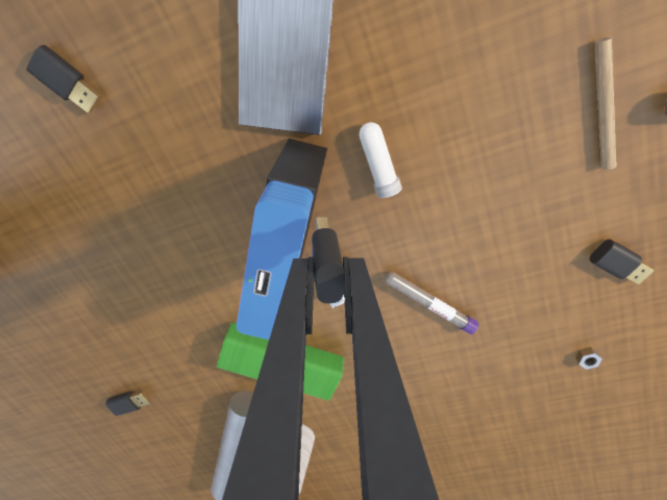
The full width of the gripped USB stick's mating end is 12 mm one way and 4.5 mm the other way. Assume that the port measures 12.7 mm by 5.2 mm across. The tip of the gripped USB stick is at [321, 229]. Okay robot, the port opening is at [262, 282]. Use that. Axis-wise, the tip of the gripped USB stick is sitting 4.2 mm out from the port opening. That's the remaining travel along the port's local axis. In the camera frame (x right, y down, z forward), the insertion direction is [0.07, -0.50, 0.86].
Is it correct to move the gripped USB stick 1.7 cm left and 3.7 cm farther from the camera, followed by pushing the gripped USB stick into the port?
No. Swing the gripped USB stick's tail end 11.3° left, pivoting on its tip. Roll it 13.3° clockwise, as seen from its tail end. Then make that move, and push it straight in.
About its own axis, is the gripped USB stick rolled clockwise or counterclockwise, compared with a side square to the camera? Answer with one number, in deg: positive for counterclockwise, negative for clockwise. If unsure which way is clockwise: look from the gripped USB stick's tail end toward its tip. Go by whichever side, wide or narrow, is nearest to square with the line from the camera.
-6.7
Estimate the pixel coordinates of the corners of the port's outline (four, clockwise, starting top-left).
[258, 270], [270, 272], [265, 295], [254, 292]
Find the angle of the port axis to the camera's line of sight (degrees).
36.9°
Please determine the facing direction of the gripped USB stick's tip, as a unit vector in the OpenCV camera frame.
[-0.11, -0.57, 0.81]
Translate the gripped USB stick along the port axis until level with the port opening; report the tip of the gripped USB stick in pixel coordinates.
[322, 225]
